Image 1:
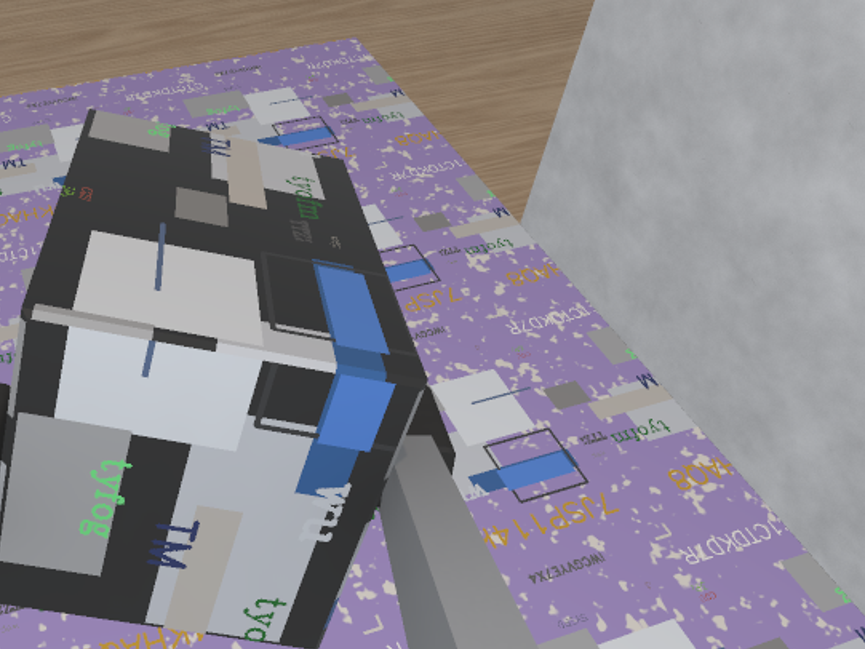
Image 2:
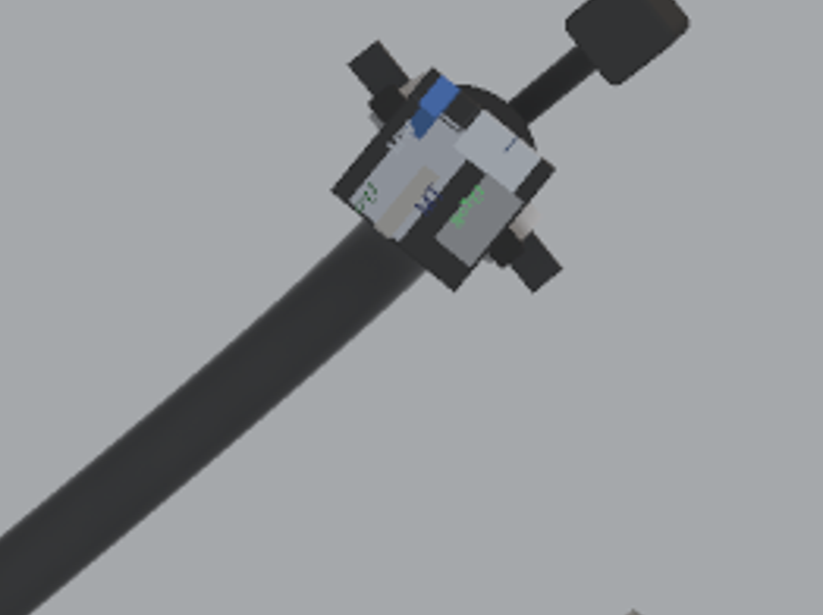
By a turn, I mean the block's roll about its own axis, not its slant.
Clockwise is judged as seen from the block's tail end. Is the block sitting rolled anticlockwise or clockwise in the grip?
Clockwise
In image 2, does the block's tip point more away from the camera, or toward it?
Toward
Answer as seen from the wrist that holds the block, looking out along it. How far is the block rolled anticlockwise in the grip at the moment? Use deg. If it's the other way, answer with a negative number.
-11.7
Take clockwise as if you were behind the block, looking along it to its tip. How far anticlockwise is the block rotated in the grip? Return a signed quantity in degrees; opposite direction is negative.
-11.7
